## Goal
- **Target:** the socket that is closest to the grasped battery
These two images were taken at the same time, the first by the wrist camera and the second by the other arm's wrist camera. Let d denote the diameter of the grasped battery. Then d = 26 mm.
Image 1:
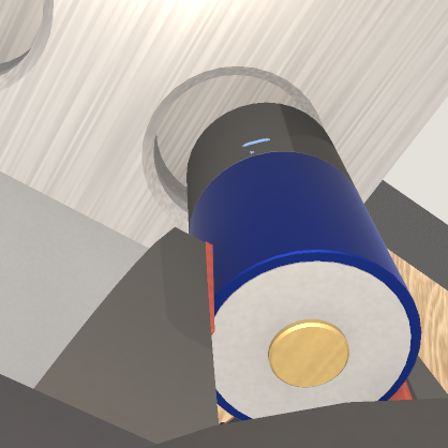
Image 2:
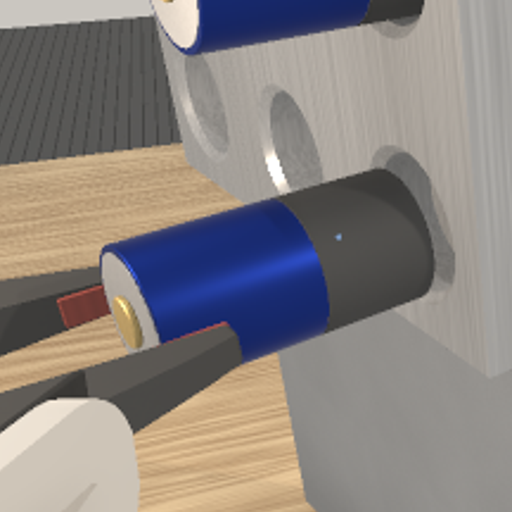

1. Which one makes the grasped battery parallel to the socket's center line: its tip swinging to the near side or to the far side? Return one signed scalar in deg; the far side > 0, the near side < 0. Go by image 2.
-1
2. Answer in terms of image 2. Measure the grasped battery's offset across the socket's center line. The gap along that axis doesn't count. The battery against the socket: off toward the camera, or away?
toward the camera
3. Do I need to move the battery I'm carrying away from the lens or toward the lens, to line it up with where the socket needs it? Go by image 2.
I need to move it away from the lens.
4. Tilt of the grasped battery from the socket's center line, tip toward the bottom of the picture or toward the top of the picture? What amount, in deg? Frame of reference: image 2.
up, 1°
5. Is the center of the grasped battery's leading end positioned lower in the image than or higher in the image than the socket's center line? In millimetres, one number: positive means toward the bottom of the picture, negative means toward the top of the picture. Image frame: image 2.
1
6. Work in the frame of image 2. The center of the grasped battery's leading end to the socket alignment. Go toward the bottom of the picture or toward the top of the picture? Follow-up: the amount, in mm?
up, 1 mm
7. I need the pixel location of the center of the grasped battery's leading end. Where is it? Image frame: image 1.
(261, 174)
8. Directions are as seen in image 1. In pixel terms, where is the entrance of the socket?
(234, 158)
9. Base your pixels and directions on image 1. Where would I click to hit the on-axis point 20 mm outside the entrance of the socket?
(240, 206)
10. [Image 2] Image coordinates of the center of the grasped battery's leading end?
(398, 233)
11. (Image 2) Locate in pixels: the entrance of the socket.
(409, 226)
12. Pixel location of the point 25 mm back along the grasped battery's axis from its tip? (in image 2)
(275, 273)
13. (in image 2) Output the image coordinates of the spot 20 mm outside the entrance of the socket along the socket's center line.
(315, 255)
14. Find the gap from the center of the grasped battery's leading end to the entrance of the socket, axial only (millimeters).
5 mm
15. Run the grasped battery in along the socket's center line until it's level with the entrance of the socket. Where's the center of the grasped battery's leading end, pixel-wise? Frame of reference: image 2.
(420, 226)
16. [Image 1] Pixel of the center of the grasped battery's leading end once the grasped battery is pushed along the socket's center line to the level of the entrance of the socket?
(259, 163)
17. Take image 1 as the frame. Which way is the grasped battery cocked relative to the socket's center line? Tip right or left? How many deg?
left, 1°
